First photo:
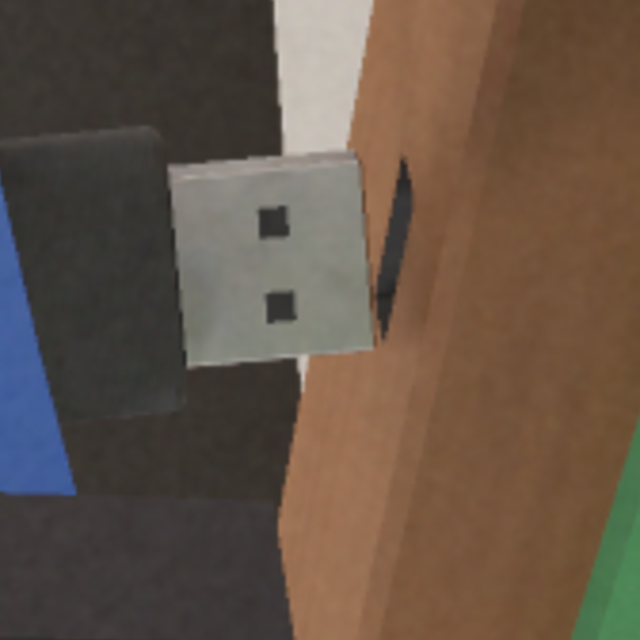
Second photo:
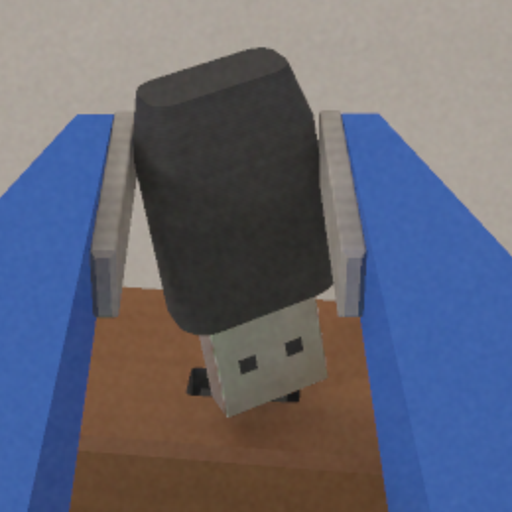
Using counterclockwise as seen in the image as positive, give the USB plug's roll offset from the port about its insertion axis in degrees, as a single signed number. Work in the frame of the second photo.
29.4
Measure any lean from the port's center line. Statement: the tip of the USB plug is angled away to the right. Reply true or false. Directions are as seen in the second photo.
true
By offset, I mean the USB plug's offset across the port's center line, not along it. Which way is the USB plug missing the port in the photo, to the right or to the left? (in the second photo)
It's missing it to the right.
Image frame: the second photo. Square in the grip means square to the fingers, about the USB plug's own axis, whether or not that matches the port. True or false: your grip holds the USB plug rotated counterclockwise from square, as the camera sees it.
True
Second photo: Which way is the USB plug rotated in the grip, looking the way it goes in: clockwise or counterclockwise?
counterclockwise
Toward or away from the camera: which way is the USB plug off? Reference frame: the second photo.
Toward the camera
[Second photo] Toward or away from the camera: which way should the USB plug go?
Away from the camera
